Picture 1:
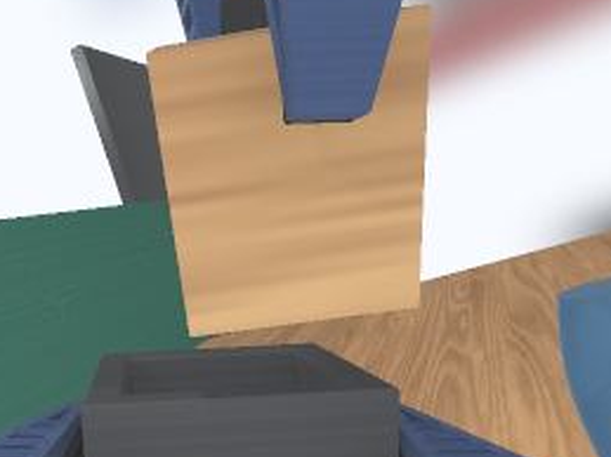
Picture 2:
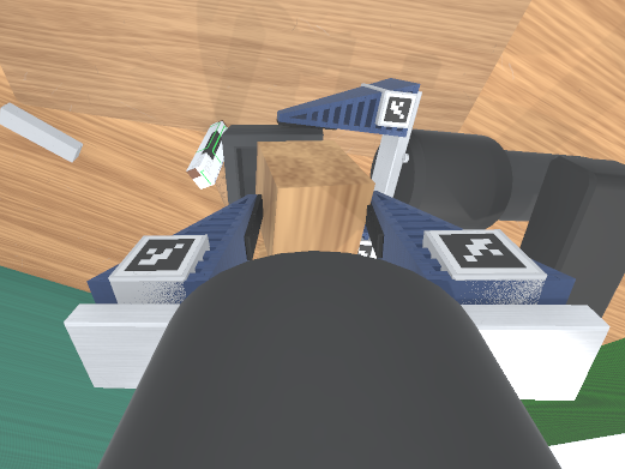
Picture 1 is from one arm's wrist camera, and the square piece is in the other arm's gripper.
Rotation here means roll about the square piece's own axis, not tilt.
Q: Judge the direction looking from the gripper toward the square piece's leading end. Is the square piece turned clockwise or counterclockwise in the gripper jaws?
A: Clockwise

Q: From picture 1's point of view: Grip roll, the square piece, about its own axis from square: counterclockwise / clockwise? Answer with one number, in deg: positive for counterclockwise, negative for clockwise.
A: -9

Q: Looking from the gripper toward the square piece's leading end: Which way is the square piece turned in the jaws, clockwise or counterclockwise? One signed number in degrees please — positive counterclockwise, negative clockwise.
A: -9

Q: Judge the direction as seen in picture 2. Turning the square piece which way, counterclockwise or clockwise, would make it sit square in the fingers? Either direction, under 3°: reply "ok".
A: Counterclockwise
